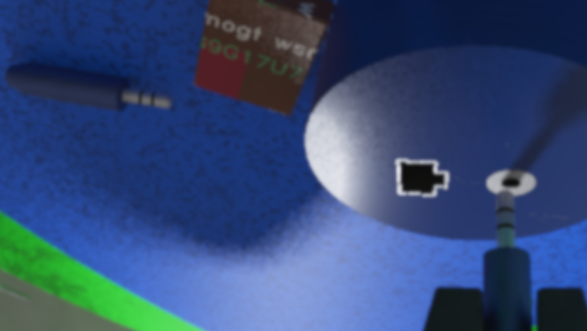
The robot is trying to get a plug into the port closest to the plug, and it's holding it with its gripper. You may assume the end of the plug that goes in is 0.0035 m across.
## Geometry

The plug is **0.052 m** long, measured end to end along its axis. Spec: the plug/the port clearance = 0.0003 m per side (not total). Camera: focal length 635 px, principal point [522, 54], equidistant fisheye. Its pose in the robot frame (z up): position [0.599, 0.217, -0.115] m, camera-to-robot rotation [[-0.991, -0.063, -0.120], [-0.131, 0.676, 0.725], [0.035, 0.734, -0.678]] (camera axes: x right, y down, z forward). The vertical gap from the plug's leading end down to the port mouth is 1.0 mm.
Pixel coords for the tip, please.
[504, 192]
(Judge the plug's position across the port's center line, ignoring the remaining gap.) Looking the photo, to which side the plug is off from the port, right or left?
Left
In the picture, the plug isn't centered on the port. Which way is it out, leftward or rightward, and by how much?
Leftward, 1.3 mm
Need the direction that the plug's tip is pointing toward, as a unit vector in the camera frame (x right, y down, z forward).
[-0.03, -0.73, 0.68]
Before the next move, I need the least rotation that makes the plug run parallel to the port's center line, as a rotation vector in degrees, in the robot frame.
[0, 0, 0]
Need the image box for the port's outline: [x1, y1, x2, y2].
[500, 177, 521, 188]
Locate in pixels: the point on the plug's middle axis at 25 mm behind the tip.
[507, 311]
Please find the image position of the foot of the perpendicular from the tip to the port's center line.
[511, 187]
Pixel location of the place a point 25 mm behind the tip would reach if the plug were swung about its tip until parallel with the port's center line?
[507, 311]
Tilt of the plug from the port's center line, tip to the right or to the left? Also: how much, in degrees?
0 degrees
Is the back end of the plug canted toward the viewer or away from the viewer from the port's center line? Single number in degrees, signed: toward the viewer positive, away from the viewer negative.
0
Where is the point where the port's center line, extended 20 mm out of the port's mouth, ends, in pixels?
[514, 276]
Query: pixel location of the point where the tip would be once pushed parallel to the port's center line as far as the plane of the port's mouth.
[504, 188]
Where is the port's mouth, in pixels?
[511, 183]
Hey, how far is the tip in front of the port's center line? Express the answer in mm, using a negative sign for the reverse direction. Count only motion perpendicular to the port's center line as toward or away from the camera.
-2.0
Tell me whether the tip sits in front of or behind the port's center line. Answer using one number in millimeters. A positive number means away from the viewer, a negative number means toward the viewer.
2.0
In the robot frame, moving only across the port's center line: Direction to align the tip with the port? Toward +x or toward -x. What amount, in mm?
-x, 1.0 mm
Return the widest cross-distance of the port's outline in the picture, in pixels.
21 px
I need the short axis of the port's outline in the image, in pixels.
11 px
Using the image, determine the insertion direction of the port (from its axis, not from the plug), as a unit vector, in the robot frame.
[0.00, 0.00, -1.00]
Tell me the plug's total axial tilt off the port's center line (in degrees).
0 degrees
